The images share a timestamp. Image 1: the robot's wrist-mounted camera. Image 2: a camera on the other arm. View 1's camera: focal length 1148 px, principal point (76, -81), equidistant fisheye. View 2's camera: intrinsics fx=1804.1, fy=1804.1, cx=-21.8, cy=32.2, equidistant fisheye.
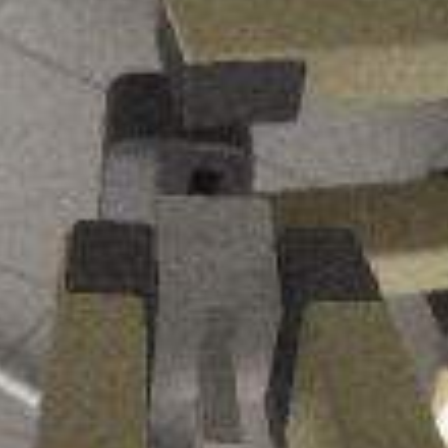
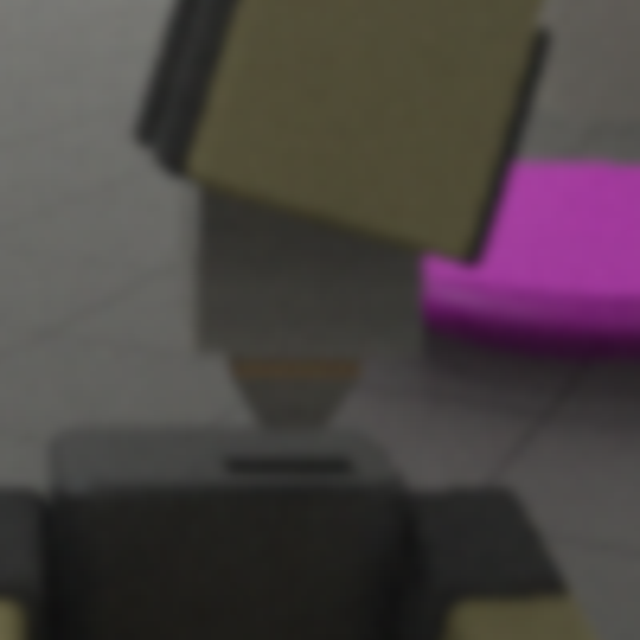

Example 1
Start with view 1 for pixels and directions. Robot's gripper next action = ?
It's lined up and straight, so guide it straight in.
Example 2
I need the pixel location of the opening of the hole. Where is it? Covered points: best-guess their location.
(204, 197)
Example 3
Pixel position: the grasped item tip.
(205, 210)
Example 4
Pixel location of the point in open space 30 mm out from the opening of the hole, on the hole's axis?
(211, 374)
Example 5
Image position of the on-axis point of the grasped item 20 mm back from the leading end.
(211, 324)
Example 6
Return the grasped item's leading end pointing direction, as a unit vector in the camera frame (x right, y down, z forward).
[0.06, -0.44, 0.90]
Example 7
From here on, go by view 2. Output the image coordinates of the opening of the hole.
(288, 465)
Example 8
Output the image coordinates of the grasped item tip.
(290, 430)
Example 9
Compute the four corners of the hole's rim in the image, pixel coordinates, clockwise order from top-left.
(221, 457), (347, 457), (357, 472), (227, 472)
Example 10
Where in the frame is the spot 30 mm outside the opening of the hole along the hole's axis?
(302, 28)
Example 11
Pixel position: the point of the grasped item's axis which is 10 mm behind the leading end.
(295, 286)
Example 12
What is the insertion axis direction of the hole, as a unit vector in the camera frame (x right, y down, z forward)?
[-0.02, 1.00, 0.00]
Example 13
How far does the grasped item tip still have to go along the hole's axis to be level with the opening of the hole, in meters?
0.0025 m
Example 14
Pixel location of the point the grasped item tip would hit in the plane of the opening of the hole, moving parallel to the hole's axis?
(288, 465)
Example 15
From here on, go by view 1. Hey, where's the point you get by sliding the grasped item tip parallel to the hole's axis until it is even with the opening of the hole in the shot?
(204, 197)
